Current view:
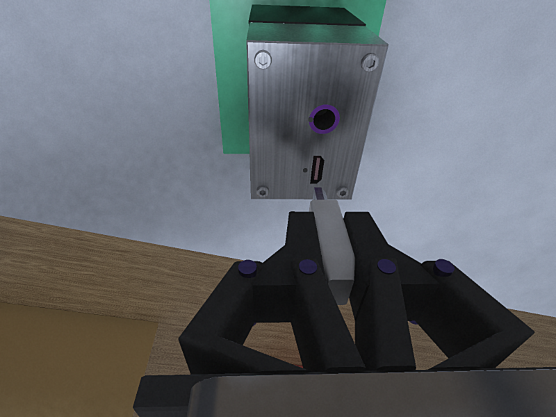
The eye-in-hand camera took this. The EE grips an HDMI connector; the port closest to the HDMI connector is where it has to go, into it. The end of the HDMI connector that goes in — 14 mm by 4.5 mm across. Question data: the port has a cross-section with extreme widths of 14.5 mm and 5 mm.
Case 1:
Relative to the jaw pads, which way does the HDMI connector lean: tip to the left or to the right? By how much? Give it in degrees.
0°
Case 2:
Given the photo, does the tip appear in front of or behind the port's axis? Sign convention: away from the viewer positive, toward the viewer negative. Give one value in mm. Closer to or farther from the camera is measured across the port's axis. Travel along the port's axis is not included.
+0.2
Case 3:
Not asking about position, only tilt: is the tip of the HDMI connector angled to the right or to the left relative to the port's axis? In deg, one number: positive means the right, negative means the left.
0
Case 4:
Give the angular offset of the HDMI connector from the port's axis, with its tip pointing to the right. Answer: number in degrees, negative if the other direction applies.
0
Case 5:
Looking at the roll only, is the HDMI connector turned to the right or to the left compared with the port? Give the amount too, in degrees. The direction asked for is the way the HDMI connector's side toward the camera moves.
0°
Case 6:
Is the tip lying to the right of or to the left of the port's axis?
Left
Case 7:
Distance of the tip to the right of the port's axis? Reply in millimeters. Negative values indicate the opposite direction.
-2.6
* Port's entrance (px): (317, 170)
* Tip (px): (317, 201)
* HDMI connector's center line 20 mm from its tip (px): (326, 239)
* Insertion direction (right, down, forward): [-0.03, -0.65, 0.76]
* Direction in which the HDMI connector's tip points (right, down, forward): [-0.04, -0.65, 0.76]
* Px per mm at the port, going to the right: 2.3
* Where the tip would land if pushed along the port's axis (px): (311, 171)
